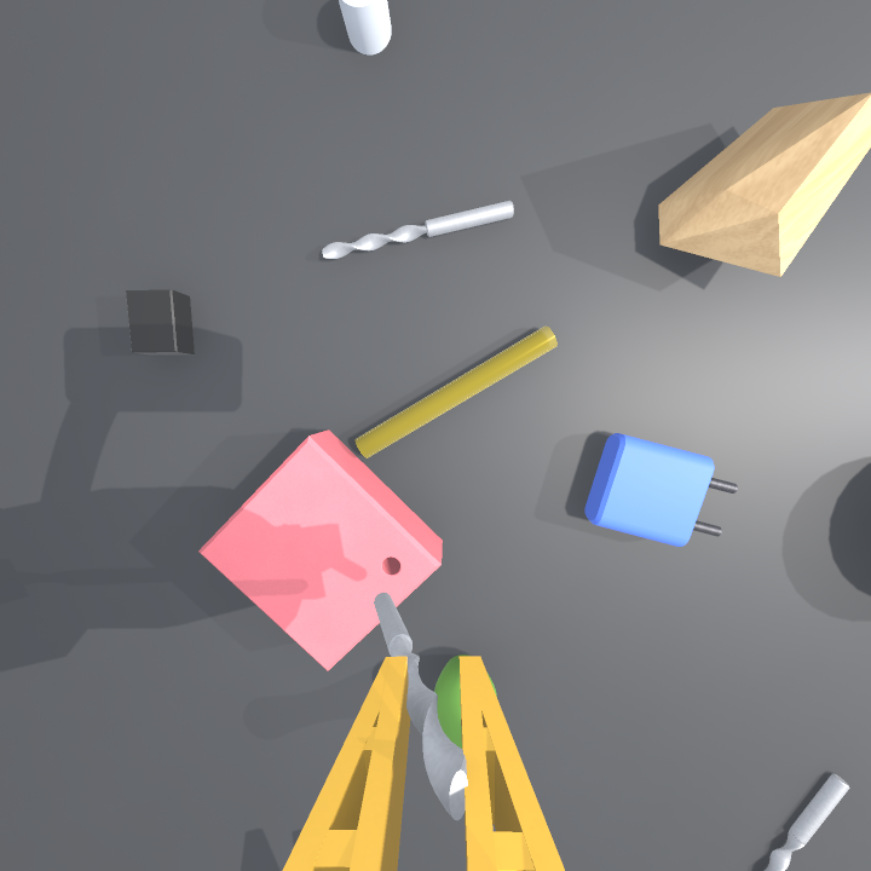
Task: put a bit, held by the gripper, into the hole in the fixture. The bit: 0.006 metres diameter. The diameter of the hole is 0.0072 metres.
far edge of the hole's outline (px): (388, 574)
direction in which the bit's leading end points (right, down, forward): [-0.27, 0.11, 0.96]
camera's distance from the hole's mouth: 15.1 cm

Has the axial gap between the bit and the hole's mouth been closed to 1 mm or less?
no
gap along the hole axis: 18.9 mm
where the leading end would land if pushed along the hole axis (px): (391, 573)
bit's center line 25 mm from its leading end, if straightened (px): (366, 653)

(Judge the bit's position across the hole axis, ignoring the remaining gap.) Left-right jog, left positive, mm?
1.0 mm

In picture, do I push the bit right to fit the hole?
No

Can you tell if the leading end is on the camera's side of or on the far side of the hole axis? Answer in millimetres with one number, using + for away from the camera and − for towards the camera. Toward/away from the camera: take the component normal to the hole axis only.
2.7

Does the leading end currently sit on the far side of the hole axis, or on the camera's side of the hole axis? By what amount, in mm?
2.7 mm to the far side

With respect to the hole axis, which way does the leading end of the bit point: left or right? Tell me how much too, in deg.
12.6 degrees left

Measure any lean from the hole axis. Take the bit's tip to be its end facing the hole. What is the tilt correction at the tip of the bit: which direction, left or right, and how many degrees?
Right, 12.6°

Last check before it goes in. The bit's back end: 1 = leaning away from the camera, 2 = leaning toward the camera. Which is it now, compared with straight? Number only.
2

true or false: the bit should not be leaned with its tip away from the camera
true
